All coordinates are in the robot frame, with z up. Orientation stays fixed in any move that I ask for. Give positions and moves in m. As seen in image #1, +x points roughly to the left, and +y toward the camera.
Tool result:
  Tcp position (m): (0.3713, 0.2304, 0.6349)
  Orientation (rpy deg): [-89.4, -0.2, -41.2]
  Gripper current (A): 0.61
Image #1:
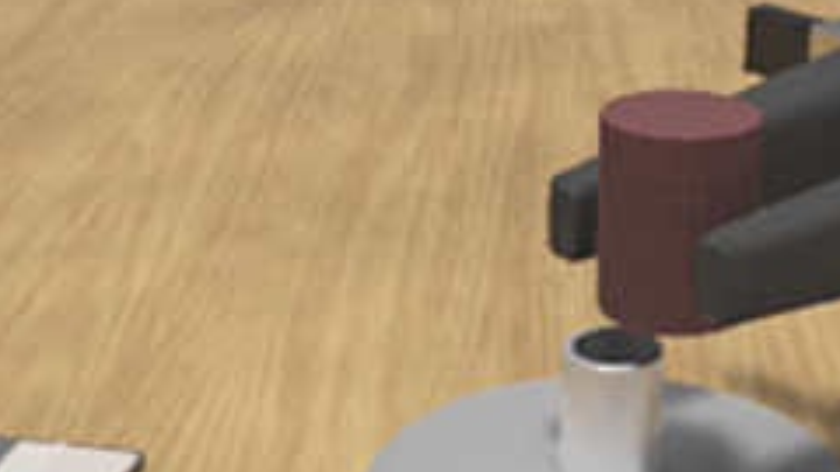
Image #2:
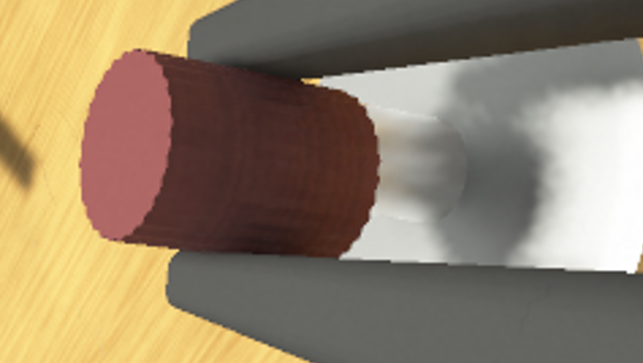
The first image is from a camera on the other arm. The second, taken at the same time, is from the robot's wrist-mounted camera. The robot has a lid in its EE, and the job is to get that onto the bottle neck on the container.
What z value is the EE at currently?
0.6349 m
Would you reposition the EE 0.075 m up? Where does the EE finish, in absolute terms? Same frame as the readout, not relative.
(0.3713, 0.2304, 0.7099)
